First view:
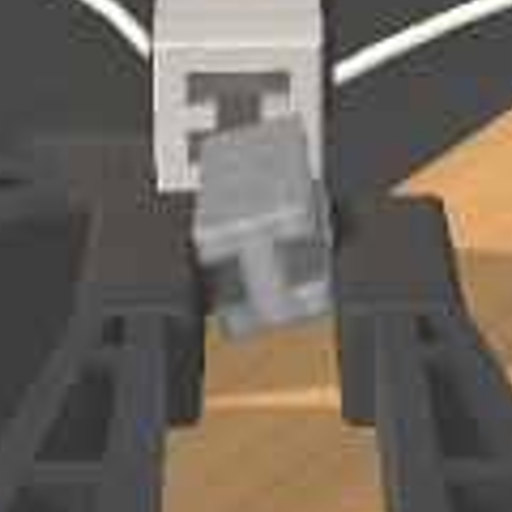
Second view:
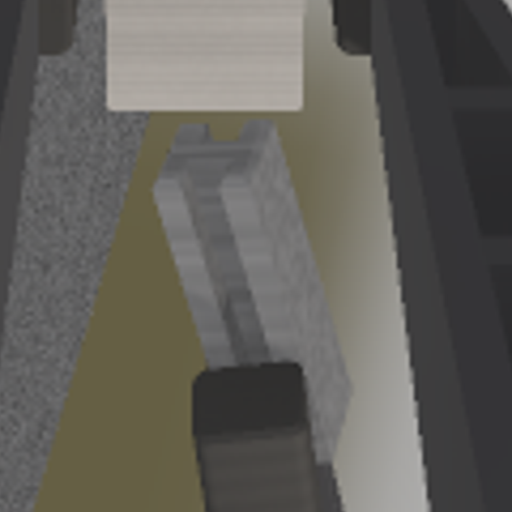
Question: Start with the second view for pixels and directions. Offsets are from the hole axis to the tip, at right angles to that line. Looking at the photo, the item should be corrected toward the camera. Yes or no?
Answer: Yes
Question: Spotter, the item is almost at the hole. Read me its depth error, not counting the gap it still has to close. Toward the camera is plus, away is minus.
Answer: -2.4 mm
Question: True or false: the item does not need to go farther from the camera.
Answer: True
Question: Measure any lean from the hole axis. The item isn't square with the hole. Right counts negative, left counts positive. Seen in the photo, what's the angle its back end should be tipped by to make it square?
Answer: 15°
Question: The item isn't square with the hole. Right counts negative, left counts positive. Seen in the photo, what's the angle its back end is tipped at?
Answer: -15°
